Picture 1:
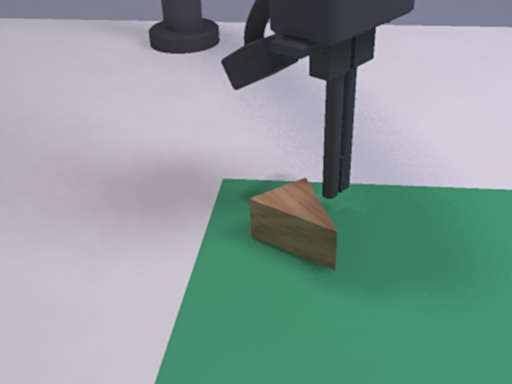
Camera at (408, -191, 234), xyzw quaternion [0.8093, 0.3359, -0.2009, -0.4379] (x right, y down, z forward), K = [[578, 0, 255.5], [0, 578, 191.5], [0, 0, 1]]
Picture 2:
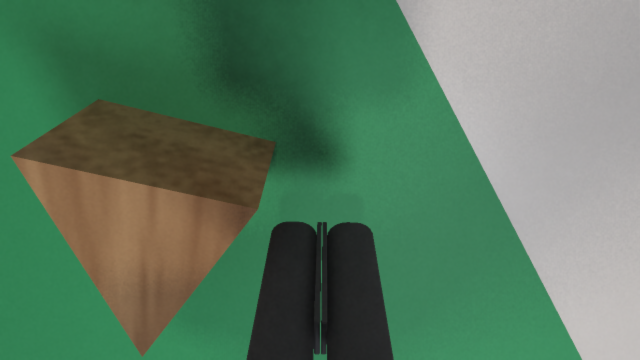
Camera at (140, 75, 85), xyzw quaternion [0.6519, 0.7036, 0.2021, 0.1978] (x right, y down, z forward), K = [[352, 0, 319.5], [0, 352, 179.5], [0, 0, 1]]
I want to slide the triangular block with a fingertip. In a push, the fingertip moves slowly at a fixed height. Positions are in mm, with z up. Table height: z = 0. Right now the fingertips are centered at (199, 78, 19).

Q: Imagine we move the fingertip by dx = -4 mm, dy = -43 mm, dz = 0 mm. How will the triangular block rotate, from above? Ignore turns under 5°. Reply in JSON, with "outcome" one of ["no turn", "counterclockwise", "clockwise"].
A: {"outcome": "counterclockwise"}

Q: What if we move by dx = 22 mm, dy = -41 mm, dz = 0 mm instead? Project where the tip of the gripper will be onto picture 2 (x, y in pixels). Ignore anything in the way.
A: (168, 286)

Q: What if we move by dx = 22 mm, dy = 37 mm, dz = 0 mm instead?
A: (446, 302)
